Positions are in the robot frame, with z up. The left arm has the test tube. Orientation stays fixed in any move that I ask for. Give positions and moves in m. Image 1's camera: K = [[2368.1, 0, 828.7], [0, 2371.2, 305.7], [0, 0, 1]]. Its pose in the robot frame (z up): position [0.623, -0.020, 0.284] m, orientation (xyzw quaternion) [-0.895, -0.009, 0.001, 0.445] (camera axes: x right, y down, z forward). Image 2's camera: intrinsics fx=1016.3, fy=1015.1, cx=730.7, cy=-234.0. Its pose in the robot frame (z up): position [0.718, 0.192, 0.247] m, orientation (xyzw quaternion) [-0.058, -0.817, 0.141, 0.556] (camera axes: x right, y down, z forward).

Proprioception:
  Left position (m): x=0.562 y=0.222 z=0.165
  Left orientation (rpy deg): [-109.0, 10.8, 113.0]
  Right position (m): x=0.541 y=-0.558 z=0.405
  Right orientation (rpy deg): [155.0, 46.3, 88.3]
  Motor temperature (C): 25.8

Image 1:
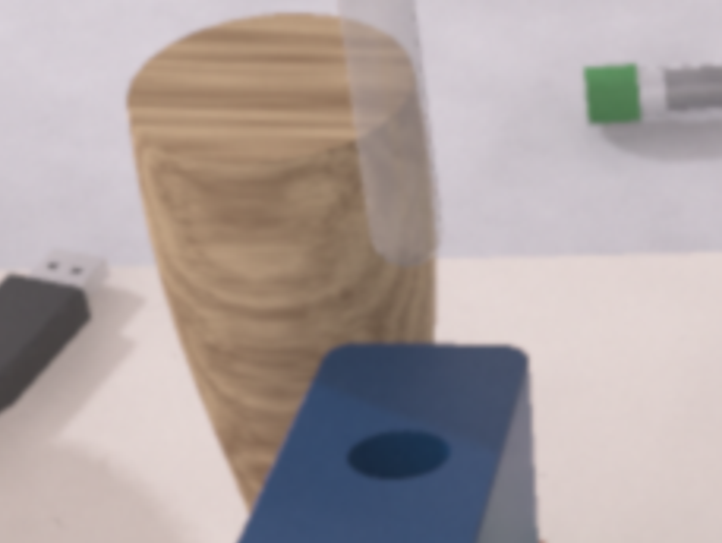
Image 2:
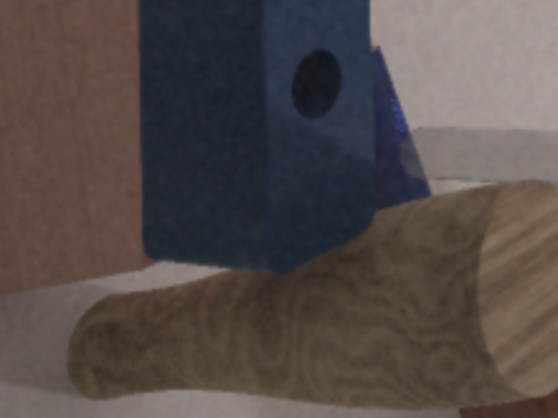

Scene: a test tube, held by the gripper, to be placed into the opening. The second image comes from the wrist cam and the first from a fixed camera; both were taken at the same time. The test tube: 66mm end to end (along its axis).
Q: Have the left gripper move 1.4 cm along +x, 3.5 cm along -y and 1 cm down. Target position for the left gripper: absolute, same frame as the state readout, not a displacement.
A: x=0.576 y=0.187 z=0.155
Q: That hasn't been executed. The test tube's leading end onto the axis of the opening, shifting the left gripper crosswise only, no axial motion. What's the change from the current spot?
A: x=-0.001 y=-0.011 z=0.002
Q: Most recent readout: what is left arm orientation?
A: [-109.0, 10.8, 113.0]
